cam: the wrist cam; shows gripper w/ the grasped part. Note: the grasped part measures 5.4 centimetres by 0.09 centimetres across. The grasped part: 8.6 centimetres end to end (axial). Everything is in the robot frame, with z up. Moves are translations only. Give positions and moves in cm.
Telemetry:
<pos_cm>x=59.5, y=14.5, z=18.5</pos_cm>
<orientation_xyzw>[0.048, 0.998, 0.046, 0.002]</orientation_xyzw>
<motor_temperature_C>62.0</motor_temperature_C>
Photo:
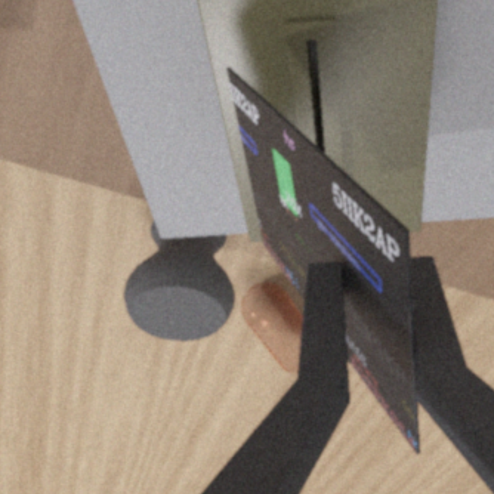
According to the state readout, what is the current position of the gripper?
x=59.5, y=14.5, z=18.5
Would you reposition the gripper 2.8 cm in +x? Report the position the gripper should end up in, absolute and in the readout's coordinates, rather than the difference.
x=62.3, y=14.5, z=18.5
